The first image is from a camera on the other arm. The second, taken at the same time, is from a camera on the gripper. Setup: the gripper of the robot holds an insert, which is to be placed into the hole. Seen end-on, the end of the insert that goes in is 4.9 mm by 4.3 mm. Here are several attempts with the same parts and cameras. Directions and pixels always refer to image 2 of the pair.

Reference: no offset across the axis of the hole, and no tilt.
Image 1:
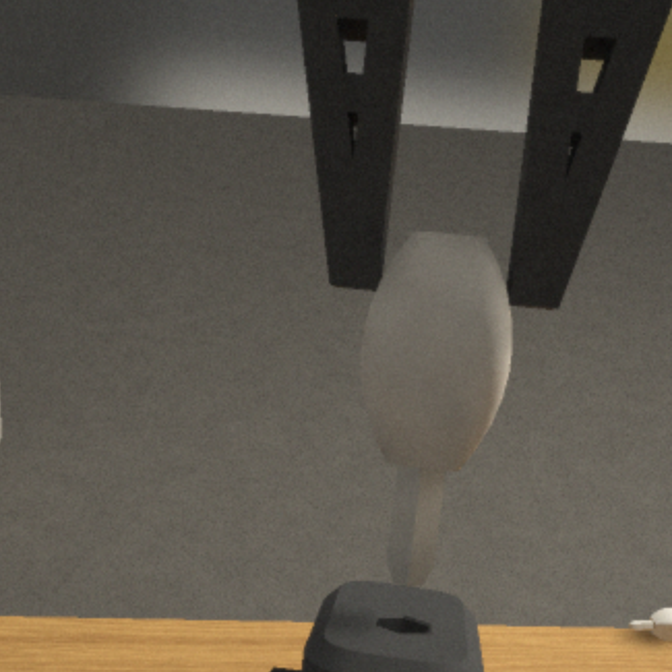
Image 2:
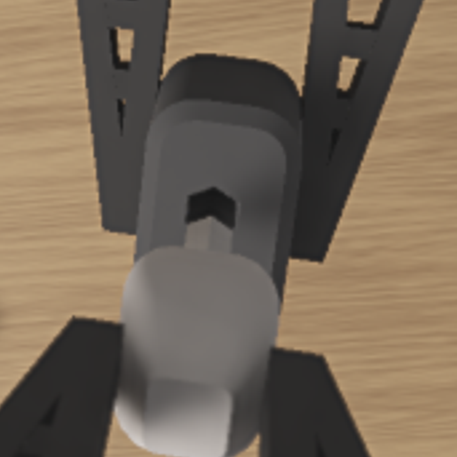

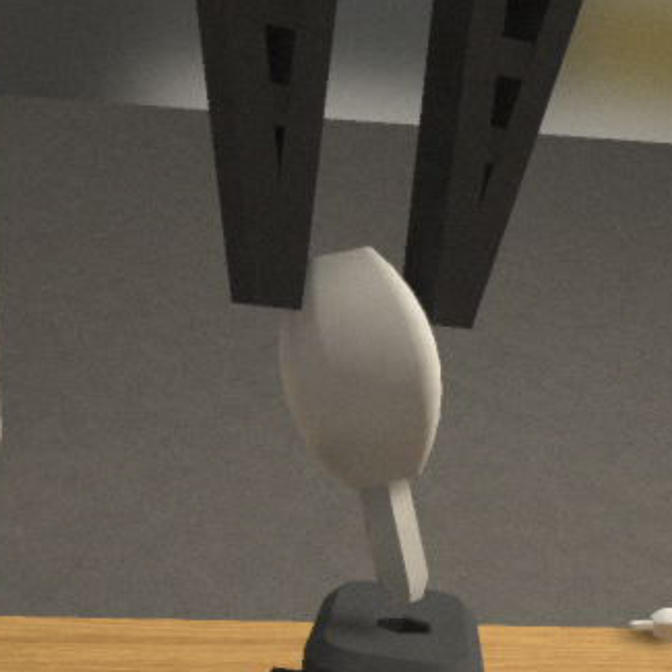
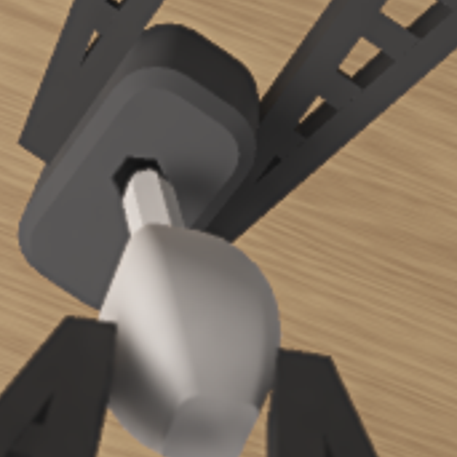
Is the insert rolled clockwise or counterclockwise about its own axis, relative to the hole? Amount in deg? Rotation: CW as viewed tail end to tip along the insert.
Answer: 16° counterclockwise
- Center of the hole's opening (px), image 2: (140, 181)
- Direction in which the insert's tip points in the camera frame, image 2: [-0.11, -0.45, 0.89]

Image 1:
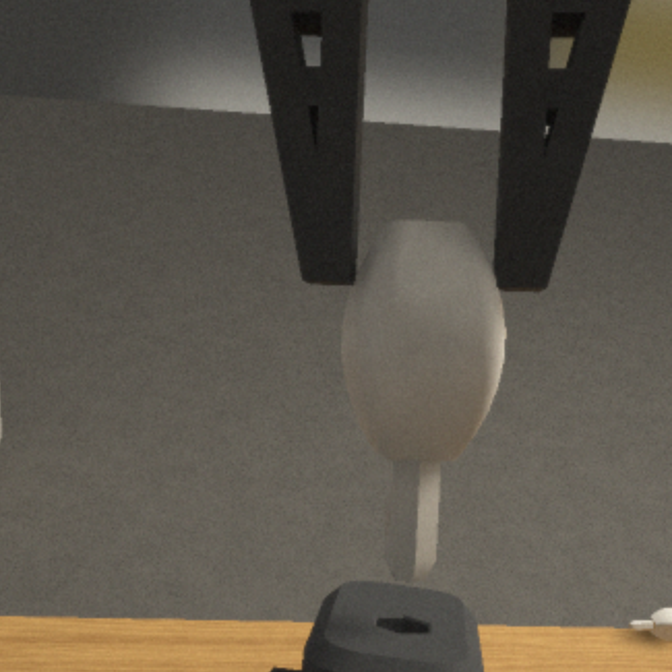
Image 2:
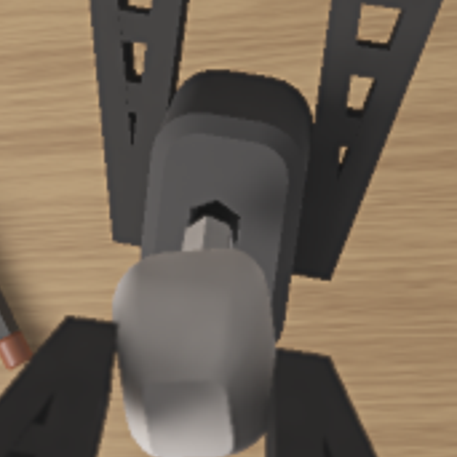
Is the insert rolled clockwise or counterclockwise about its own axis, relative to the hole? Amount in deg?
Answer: 14° counterclockwise
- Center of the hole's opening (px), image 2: (214, 225)
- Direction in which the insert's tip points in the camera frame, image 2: [0.15, -0.25, 0.96]
